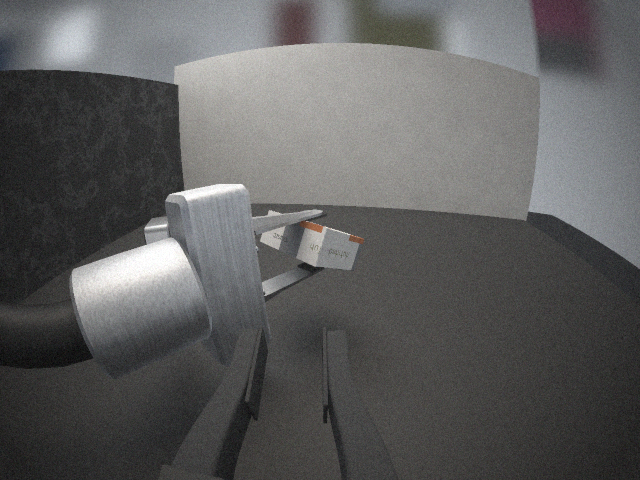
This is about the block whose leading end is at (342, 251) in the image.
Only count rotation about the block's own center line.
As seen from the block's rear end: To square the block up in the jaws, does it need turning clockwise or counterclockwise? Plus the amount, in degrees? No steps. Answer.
24 deg clockwise
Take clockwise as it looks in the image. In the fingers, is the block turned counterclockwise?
No
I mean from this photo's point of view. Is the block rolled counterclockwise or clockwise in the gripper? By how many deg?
24 deg clockwise
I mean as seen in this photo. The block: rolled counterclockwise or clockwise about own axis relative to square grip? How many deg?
24 deg clockwise
